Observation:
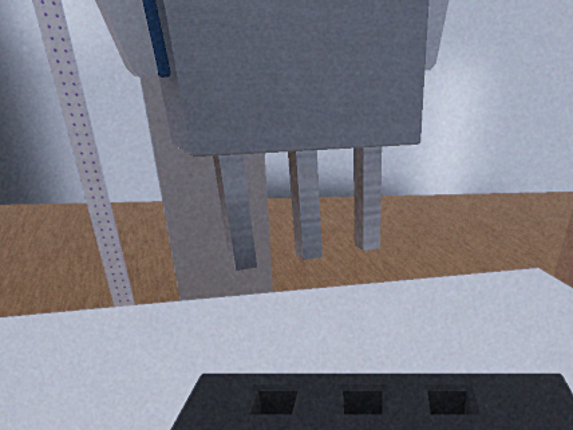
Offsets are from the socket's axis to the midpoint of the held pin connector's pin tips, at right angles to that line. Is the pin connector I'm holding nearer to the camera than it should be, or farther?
It's farther than it should be.

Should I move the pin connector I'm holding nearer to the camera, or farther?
I should move it nearer.

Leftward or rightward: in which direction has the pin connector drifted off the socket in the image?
Leftward

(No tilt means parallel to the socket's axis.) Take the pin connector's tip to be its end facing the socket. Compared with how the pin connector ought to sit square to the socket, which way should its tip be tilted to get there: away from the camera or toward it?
Away from the camera

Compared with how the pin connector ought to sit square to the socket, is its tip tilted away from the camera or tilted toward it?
Toward it
